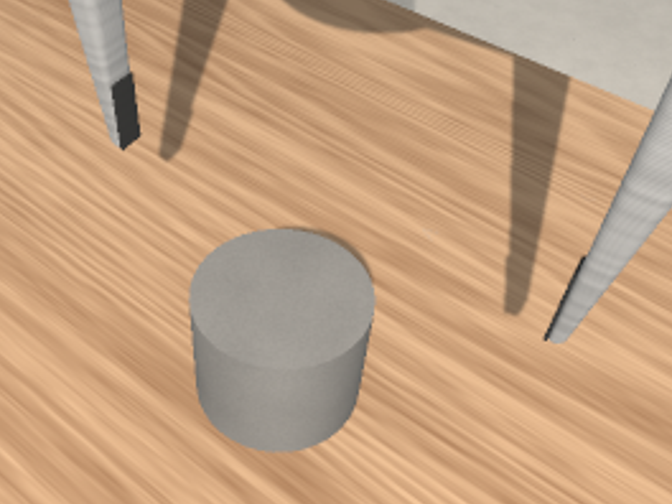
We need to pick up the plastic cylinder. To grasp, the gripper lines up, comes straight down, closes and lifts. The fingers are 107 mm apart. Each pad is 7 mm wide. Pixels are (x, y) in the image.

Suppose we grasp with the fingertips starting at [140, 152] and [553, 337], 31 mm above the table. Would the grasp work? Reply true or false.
false
